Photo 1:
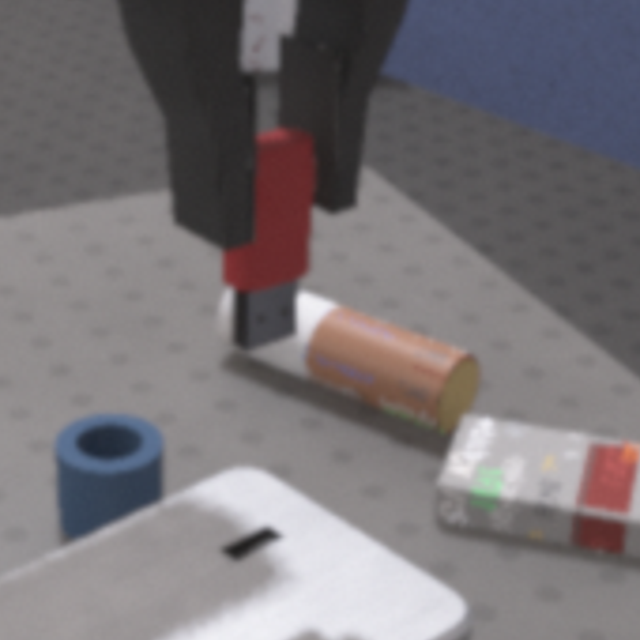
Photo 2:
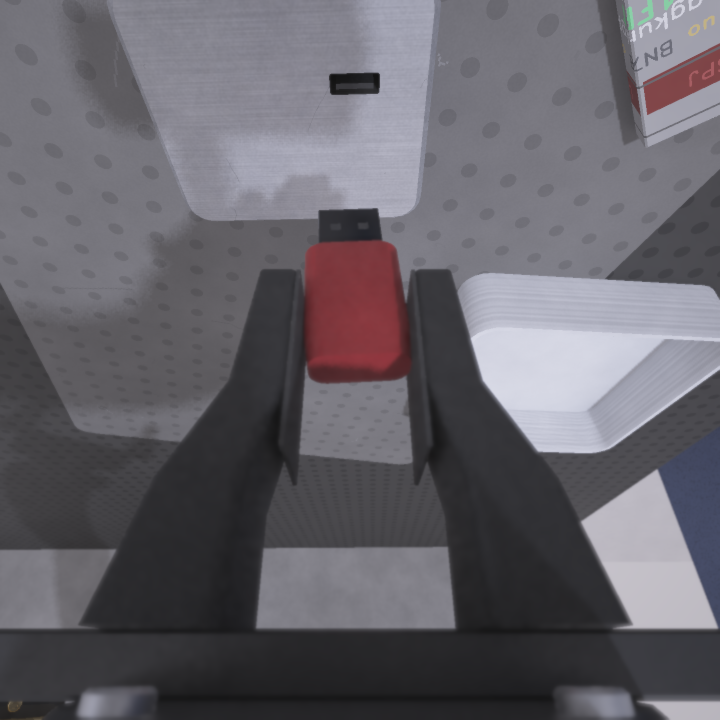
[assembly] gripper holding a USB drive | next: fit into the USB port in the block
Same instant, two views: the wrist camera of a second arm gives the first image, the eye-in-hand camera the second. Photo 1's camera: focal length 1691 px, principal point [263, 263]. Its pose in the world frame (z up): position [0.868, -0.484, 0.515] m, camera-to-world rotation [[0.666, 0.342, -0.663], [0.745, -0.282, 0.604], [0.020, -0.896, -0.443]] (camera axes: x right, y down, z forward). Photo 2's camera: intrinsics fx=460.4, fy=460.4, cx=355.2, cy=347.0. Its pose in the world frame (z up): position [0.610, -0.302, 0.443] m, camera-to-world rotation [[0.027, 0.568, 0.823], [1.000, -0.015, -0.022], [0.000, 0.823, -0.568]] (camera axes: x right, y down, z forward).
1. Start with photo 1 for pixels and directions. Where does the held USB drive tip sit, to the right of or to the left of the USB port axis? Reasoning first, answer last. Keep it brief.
Tip at [264, 340], USB port at [251, 543]
Gap along the axis ≈ 46.8 mm
Pushed straight in, it lands at [259, 554]
Its miss has a component of 7.7 px to the right
Scale that way ≈ 5.2 px/mm
Offset = 7.7 / 5.2 = 1.5 mm
Answer: right

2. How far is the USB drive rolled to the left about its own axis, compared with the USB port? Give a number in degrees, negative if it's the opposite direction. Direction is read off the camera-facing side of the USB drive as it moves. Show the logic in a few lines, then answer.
Across its tip, its midline runs from [238, 348] to [289, 331]
Matched to the USB port, that would run from [238, 348] to [288, 331]
So it's rolled about 2° to the left
Answer: 2

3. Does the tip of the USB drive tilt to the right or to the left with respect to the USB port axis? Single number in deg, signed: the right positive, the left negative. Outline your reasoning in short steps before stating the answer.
Tip at [264, 340]
30 mm back along its center line: [268, 181]
If it were straight, that would be at [267, 186]
The difference has a component of 1.2 px to the right
At about 5.82 px/mm, that's 1.2 / 5.82 = 0.2 mm
Its rear end leans asin(0.2 / 30) = 0° that way
Answer: 0

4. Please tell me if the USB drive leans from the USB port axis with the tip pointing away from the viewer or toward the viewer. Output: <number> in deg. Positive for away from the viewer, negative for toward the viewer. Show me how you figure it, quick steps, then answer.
If it were straight, the USB drive would be seen about 61° from end-on
It's seen about 65° from end-on
Its rear end leans 65 - 61 = 4° away from the viewer, so its tip points toward the viewer
Answer: -4

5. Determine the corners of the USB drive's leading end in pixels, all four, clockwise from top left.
[230, 344], [281, 327], [297, 336], [246, 352]

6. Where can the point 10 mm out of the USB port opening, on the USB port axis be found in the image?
[252, 499]

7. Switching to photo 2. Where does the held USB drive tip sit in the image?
[348, 217]

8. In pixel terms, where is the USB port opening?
[354, 83]

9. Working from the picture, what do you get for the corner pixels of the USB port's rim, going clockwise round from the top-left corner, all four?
[328, 73], [379, 72], [379, 93], [330, 95]

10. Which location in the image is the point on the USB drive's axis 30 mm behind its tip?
[356, 331]

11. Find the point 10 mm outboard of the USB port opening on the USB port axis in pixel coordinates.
[354, 104]

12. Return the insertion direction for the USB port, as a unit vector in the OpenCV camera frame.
[0.00, -0.82, 0.57]

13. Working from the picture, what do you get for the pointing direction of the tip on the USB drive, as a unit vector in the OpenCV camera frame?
[-0.05, -0.79, 0.61]

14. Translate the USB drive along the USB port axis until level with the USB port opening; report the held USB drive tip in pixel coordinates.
[350, 98]

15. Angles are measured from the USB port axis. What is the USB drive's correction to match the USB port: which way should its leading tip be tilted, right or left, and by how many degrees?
Right, 3 degrees

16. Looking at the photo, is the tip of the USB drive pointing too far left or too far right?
It's pointing too far left.
